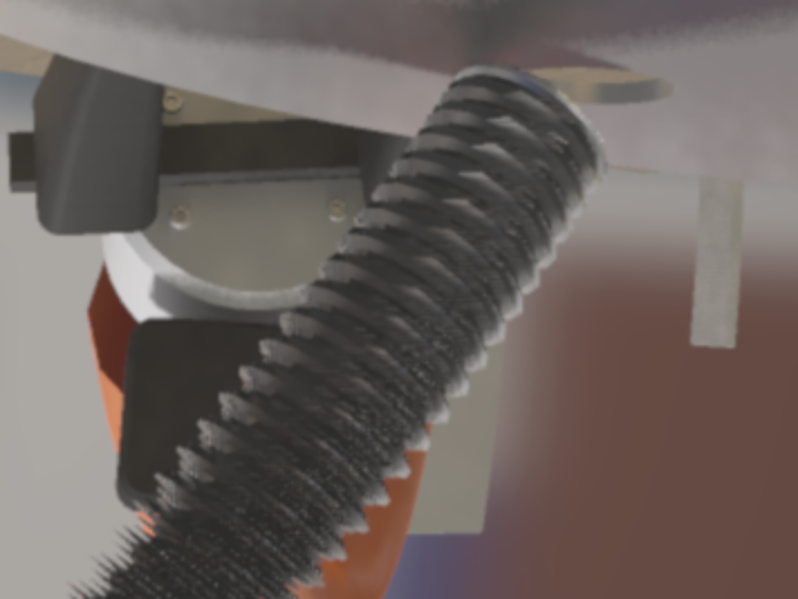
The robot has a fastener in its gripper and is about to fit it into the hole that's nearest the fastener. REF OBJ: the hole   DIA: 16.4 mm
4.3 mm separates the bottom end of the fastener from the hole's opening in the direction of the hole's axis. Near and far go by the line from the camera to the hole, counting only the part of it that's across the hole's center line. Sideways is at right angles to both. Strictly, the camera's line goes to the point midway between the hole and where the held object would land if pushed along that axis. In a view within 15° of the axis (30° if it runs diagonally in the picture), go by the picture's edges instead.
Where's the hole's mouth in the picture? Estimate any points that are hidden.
(588, 87)
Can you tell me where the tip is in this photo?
(532, 122)
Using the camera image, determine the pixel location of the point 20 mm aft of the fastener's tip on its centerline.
(407, 307)
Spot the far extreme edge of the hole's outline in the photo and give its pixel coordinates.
(586, 103)
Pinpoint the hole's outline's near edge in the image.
(590, 68)
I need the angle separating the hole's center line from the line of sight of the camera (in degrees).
78.9
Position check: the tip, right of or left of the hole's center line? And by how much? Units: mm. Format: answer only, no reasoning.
5 mm left
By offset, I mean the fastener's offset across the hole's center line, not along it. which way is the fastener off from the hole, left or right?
left
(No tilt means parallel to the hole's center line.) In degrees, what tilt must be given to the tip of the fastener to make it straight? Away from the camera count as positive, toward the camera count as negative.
-23.0°
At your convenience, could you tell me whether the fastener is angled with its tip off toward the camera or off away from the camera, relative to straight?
Away
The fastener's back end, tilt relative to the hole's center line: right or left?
left
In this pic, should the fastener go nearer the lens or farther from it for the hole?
Farther
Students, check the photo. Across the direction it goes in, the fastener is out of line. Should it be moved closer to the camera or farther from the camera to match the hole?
Farther
